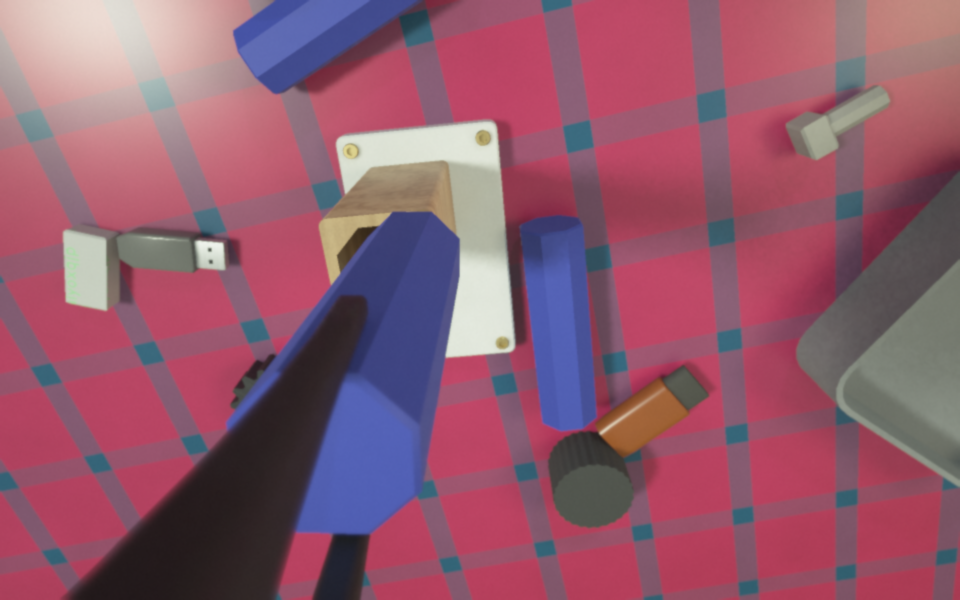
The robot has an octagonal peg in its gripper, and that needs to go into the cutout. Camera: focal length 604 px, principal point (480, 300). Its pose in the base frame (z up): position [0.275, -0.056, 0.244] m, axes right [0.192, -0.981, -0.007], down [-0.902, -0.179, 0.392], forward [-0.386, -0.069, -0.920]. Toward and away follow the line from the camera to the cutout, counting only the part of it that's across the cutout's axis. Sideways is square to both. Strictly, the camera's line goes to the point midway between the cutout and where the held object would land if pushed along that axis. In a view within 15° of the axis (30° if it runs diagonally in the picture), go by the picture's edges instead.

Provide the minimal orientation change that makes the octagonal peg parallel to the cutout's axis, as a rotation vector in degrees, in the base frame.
[1, -2, 0]
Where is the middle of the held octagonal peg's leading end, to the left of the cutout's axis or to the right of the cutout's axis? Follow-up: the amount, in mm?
right, 6.4 mm
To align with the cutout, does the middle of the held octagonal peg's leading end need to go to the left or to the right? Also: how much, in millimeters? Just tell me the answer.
left, 6.4 mm
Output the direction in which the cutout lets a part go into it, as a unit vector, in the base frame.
[0.00, 0.00, -1.00]
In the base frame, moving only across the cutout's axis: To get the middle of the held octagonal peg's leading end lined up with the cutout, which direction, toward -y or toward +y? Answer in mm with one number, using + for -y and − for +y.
-8.3
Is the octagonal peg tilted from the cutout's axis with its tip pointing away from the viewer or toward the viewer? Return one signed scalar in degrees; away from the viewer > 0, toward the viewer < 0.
1.7
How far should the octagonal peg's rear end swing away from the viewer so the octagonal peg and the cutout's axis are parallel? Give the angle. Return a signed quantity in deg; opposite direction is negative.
1.7
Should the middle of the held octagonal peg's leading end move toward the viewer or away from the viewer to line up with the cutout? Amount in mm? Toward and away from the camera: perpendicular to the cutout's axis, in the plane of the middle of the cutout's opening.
away, 9.7 mm
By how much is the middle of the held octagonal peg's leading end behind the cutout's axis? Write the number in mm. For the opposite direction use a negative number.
-9.7
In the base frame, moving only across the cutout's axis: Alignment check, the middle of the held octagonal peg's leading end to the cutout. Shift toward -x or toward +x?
-x
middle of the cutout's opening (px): (384, 268)
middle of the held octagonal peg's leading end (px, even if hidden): (414, 255)
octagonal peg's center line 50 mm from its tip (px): (381, 331)
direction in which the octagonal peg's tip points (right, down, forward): [0.03, -0.36, 0.93]
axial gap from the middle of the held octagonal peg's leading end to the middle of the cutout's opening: 7.4 mm
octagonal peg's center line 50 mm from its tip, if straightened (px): (386, 341)
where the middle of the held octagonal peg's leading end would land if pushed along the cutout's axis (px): (417, 246)
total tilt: 2.5°
